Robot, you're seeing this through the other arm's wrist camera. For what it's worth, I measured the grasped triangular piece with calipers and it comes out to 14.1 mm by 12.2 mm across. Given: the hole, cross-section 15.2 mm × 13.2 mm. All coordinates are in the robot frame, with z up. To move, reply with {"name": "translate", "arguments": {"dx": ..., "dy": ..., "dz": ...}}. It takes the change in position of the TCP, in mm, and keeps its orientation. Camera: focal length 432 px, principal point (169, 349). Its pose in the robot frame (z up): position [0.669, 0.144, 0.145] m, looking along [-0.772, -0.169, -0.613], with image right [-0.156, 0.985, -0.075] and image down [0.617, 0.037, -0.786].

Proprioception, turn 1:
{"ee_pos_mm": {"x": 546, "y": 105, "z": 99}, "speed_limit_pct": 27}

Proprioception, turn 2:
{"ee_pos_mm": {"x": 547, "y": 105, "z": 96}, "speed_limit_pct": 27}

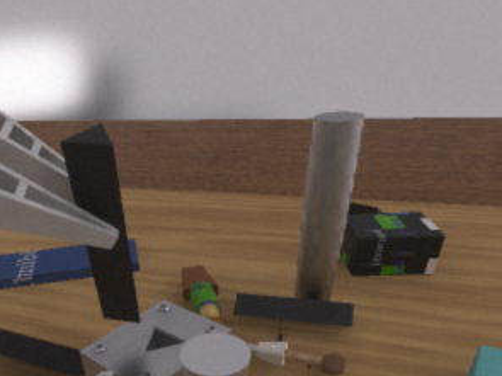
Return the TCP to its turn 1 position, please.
{"name": "translate", "arguments": {"dx": -1, "dy": 0, "dz": 3}}

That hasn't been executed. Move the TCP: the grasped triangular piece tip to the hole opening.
{"name": "translate", "arguments": {"dx": 0, "dy": 12, "dz": -12}}
